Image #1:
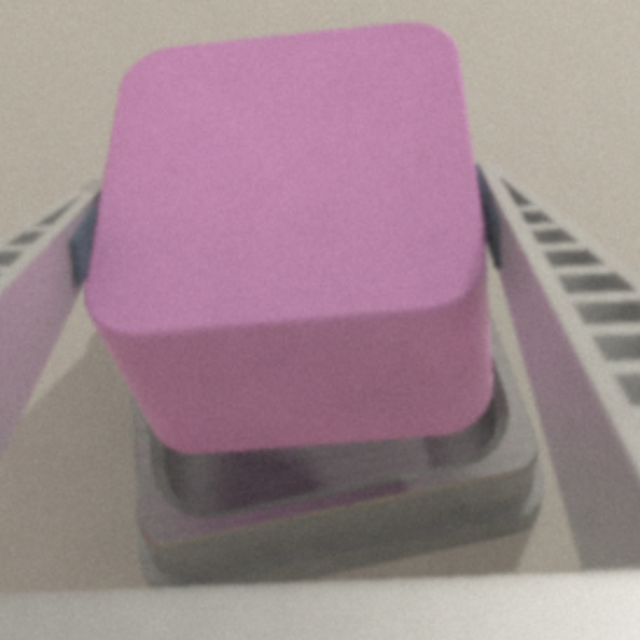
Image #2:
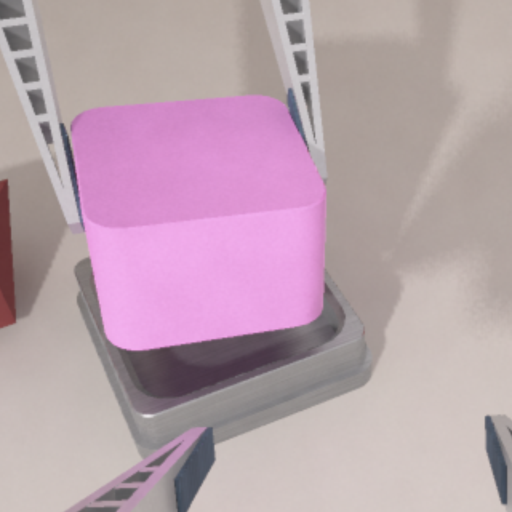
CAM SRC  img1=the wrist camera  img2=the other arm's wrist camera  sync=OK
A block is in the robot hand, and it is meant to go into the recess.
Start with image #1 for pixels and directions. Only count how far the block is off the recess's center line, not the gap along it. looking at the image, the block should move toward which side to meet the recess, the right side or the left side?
the left side
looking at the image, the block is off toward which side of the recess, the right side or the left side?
the right side
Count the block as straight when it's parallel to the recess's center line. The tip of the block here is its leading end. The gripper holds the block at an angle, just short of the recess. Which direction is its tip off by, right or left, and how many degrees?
Right, 5 degrees
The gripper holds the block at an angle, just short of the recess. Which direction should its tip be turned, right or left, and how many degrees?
Left, 5 degrees
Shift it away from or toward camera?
Toward
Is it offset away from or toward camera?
Away
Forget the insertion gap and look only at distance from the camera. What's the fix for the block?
Move it toward the camera.
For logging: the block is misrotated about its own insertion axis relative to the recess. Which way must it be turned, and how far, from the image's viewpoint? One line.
counterclockwise 10 degrees
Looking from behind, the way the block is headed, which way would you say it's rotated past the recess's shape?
Clockwise.
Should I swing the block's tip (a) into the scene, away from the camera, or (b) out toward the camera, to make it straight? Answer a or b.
b
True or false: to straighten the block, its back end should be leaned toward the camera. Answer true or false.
false
